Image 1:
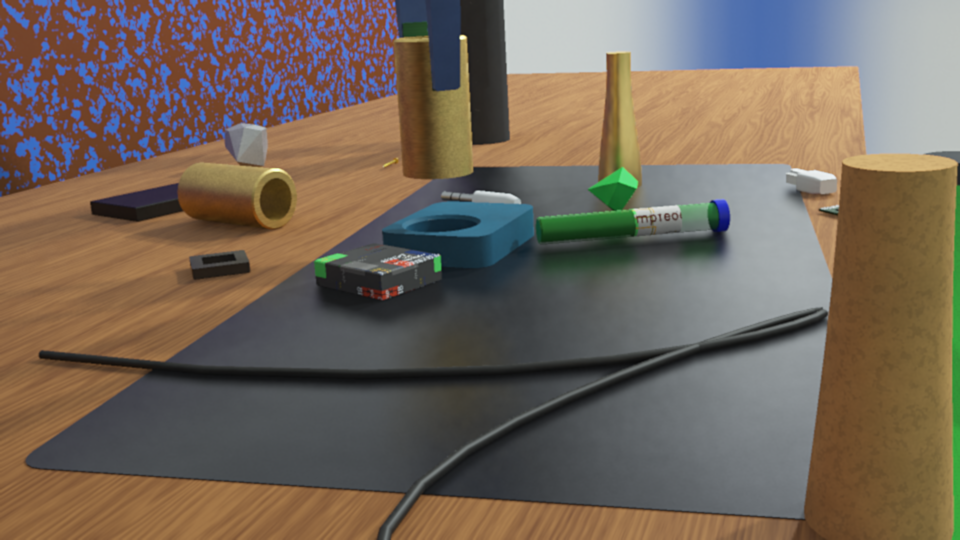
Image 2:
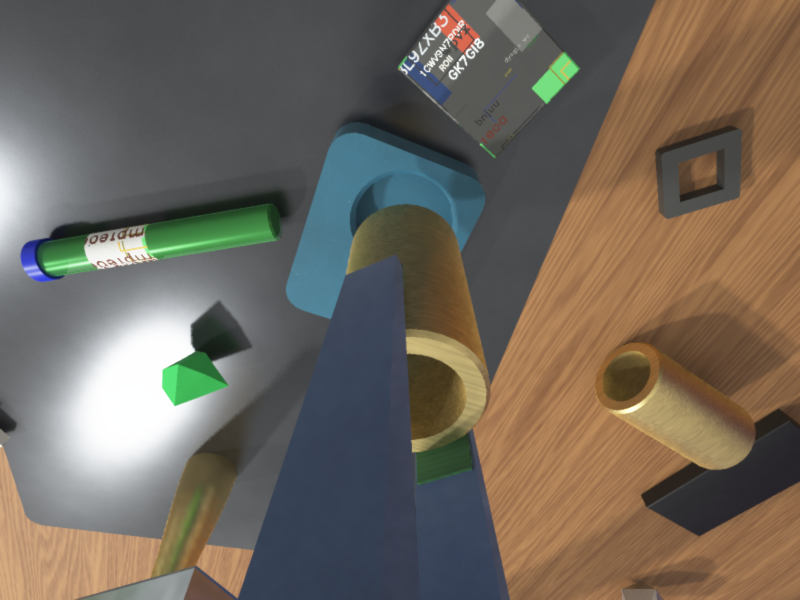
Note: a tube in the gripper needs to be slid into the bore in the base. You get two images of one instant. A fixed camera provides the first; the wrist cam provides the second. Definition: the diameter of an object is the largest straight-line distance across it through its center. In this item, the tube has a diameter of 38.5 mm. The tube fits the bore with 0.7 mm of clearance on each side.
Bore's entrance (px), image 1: (441, 223)
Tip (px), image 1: (438, 172)
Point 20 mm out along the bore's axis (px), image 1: (439, 187)
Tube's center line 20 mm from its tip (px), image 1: (435, 136)
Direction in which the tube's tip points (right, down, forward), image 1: [0.05, 0.96, 0.27]
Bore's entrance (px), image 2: (404, 223)
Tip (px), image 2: (404, 255)
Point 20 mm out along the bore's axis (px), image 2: (404, 245)
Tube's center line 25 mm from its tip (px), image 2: (405, 292)
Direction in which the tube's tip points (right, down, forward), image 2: [0.00, -0.54, 0.84]
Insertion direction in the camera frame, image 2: [0.00, -0.54, 0.84]
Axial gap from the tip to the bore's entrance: 28 mm
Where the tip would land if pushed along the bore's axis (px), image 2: (404, 223)
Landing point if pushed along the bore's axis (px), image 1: (441, 223)
